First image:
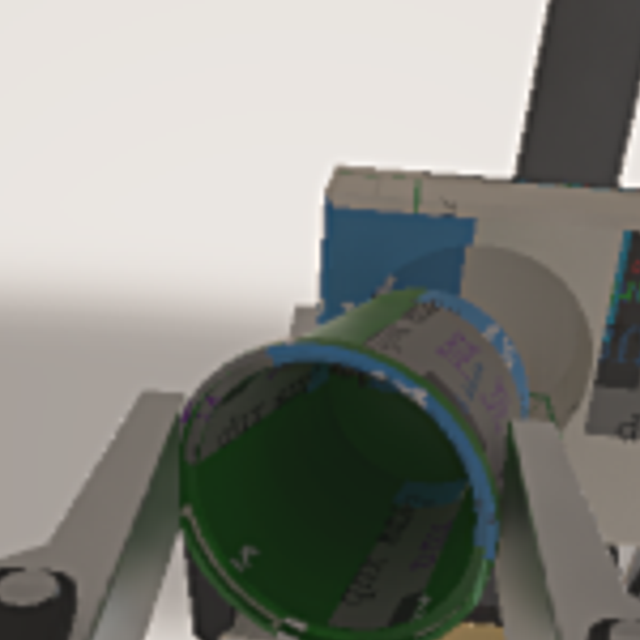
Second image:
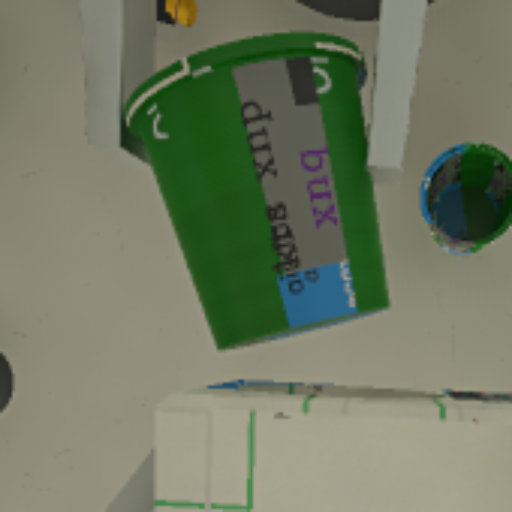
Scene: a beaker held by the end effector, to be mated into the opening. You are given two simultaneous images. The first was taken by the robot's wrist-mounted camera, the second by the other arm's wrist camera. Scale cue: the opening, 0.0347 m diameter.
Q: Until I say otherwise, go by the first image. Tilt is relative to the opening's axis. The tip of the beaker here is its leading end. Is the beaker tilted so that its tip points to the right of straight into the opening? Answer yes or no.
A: yes
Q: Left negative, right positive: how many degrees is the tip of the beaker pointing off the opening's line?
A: 16°
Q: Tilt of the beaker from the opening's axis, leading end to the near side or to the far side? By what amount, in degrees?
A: Far side, 2°
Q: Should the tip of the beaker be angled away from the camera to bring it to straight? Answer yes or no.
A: no
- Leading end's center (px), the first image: (422, 391)
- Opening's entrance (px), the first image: (469, 363)
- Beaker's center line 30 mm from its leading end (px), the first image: (345, 484)
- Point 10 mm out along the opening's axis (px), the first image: (472, 390)
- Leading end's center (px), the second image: (304, 329)
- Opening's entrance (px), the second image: (341, 390)
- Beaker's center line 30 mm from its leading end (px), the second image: (257, 139)
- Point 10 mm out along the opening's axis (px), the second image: (344, 329)
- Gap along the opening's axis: 10 mm
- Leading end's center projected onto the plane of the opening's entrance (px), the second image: (301, 389)
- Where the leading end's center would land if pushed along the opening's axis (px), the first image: (423, 366)
